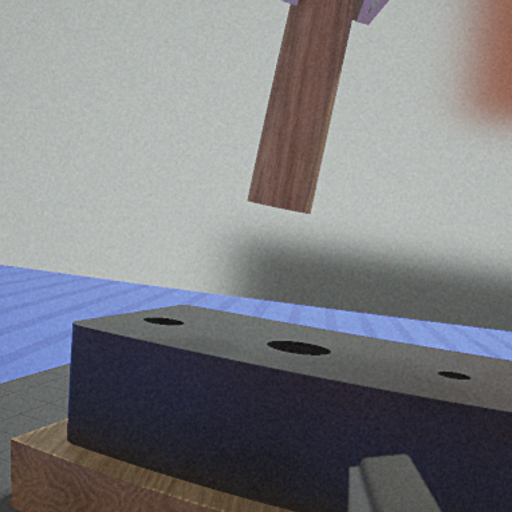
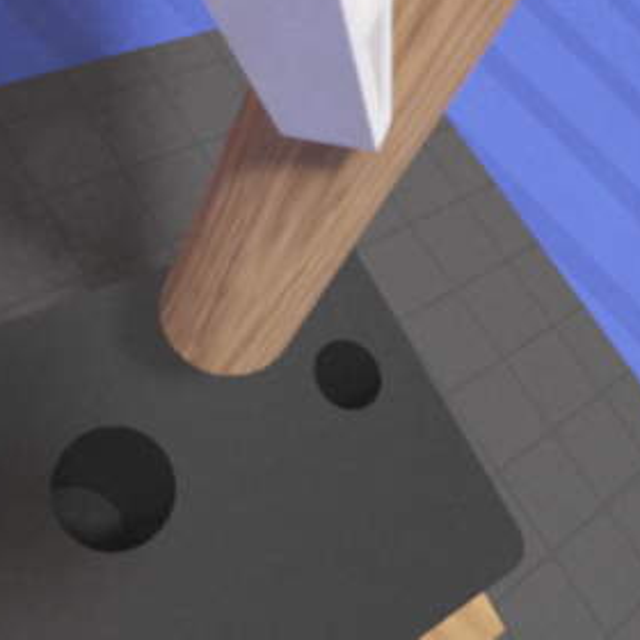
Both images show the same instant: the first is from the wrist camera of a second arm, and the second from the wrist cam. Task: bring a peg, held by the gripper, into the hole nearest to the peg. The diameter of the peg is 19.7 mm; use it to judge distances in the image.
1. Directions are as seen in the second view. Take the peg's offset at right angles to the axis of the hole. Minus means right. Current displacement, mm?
-3.2 mm
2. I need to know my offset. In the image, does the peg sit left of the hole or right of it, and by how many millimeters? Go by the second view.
Right of it, 3.2 mm
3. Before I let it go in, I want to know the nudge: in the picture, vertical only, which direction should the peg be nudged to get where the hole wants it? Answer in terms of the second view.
Down
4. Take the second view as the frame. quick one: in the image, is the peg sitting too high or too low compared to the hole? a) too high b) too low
a
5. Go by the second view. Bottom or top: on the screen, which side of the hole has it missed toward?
top
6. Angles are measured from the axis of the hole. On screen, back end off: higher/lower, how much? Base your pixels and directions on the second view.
Lower, 2°
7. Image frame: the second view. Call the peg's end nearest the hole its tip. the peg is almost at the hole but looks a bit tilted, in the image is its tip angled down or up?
its tip is angled up.
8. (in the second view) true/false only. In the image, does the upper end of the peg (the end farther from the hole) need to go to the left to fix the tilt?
false
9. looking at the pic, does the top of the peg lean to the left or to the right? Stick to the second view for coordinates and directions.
left
